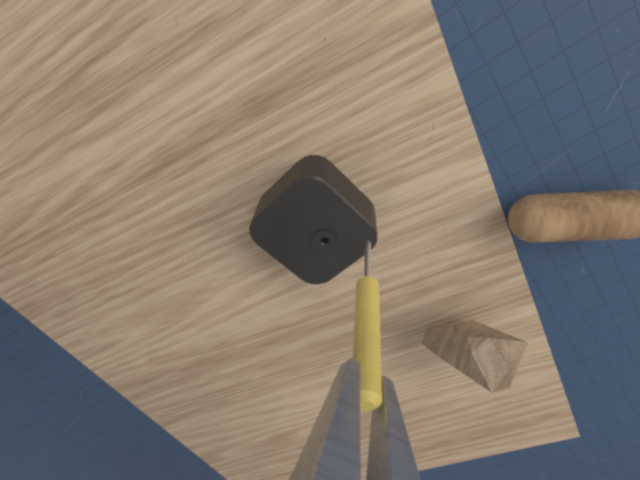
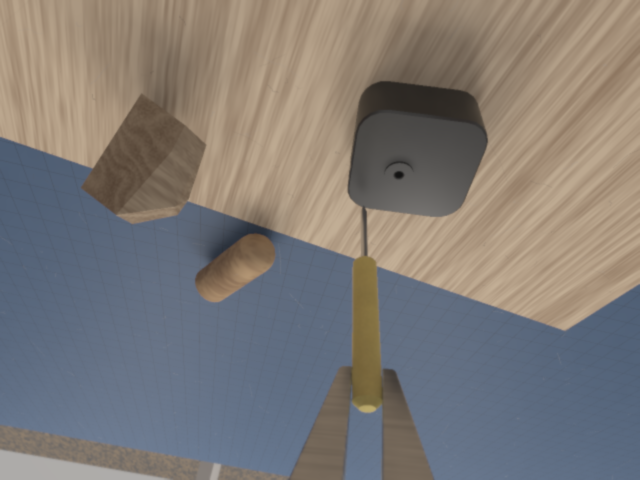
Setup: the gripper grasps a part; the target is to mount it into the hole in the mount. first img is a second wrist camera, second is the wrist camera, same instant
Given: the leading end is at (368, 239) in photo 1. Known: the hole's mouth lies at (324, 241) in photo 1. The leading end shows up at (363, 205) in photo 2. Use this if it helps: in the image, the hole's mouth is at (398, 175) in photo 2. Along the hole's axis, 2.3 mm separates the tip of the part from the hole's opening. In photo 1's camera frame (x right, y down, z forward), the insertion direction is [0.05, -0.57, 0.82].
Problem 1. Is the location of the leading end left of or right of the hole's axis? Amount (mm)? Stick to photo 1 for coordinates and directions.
right, 19.9 mm
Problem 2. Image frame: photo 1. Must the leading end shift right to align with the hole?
no
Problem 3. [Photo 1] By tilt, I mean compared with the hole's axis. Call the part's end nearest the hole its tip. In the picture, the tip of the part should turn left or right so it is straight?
left
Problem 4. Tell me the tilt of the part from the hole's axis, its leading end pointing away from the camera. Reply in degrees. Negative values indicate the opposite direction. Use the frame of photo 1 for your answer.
2
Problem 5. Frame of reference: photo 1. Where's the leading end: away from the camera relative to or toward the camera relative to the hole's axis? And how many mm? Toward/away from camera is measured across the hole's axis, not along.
toward, 2.7 mm
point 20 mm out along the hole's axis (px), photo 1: (322, 267)
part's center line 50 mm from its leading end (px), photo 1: (367, 314)
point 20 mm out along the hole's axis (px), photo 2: (399, 207)
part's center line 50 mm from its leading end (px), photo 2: (365, 299)
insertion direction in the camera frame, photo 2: [0.10, -0.72, 0.69]
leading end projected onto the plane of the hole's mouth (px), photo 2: (363, 202)
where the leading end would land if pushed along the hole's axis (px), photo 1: (367, 236)
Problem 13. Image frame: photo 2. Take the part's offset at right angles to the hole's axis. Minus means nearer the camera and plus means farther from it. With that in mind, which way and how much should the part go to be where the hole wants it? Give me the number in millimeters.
-14.1 mm
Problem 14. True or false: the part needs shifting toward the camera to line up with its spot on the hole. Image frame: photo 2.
True
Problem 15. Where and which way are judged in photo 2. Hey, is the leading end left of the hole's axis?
yes
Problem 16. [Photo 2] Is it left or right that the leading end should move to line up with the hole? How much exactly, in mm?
right, 14.3 mm
